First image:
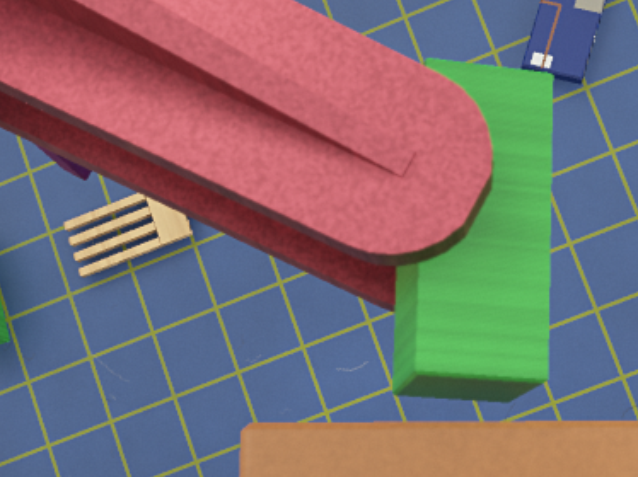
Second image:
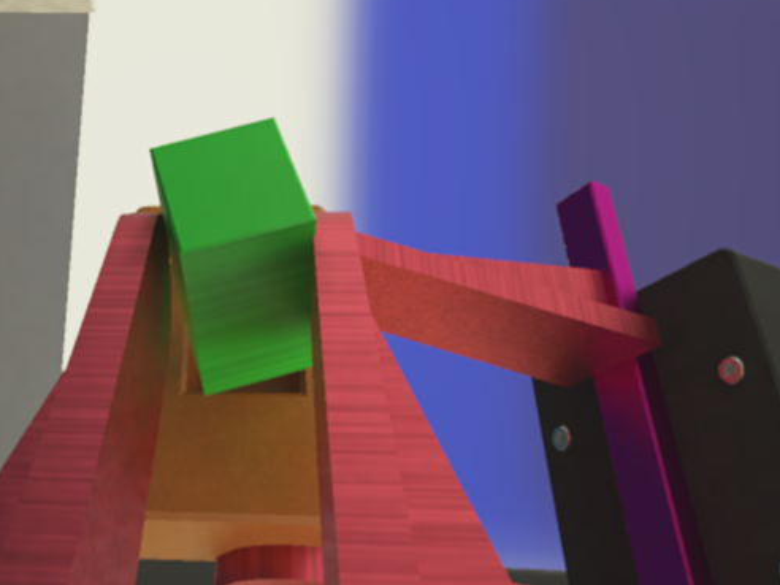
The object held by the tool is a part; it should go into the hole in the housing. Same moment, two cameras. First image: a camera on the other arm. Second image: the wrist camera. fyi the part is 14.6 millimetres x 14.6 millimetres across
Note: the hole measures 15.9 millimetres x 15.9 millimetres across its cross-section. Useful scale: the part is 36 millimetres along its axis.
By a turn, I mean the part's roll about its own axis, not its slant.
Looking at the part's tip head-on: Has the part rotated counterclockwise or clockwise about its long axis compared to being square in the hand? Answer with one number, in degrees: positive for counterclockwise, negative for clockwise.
-17

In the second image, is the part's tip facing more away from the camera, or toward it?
Away

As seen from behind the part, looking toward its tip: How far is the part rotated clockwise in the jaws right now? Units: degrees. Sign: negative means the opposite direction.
-17
